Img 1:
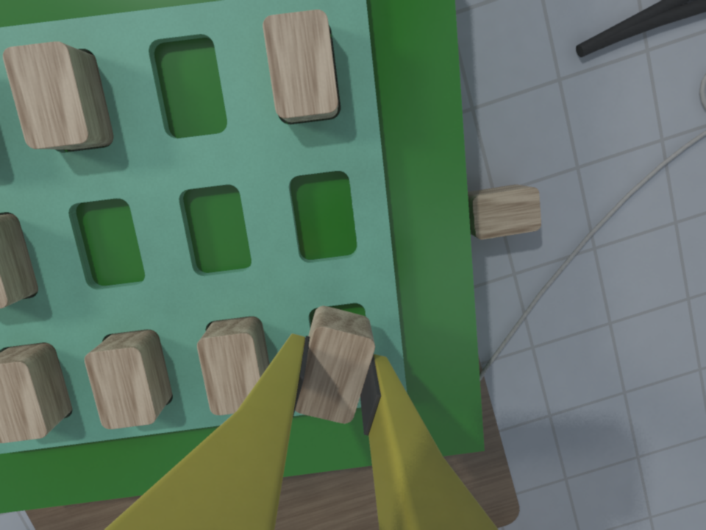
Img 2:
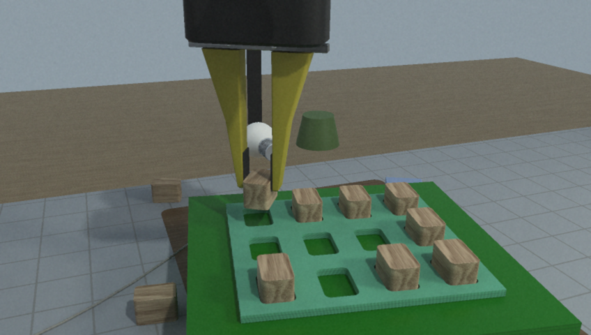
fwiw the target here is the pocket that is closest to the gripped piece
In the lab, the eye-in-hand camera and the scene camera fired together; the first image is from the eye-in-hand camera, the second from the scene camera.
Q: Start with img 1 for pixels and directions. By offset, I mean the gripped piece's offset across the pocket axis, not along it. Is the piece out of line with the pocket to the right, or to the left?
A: left
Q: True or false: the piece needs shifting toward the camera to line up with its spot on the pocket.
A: False
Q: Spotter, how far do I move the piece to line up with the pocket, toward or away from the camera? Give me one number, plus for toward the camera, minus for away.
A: -5 mm
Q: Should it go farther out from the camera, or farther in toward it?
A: Farther out from the camera, 5 mm.
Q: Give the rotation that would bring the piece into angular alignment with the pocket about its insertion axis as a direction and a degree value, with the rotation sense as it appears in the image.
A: anticlockwise 23 deg
